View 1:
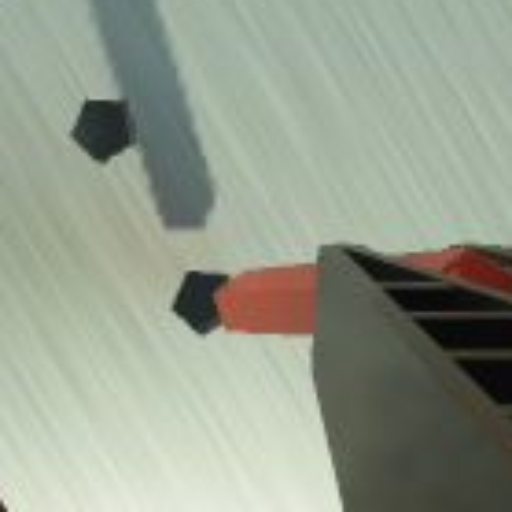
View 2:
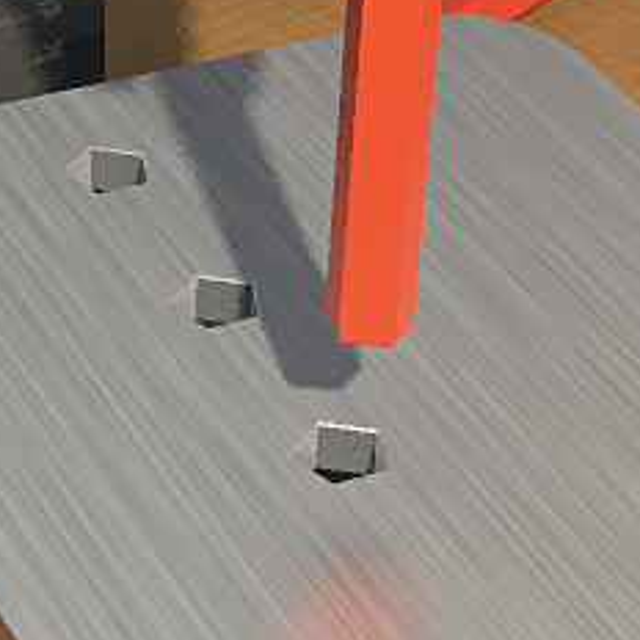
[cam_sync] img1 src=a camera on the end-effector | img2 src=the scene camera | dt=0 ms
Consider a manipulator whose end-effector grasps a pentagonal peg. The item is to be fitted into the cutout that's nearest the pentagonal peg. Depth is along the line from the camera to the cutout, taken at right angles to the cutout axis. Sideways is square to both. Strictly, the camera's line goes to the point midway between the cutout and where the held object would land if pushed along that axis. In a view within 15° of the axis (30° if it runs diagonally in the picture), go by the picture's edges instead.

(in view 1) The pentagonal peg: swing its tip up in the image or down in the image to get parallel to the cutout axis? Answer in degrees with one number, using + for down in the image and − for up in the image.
-6
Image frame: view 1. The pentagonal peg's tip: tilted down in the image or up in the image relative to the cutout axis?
Down
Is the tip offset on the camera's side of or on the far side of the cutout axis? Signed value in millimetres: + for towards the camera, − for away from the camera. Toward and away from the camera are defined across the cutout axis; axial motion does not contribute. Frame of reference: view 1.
-1.1
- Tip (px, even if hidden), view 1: (244, 304)
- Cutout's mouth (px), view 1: (205, 300)
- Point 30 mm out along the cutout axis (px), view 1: (263, 327)
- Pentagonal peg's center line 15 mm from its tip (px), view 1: (276, 303)
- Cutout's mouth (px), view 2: (341, 451)
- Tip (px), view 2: (368, 330)
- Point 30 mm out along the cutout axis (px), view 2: (358, 200)
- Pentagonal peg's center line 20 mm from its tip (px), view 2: (382, 145)
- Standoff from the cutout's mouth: 14.3 mm
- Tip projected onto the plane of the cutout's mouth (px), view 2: (359, 446)
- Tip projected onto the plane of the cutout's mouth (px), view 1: (217, 292)
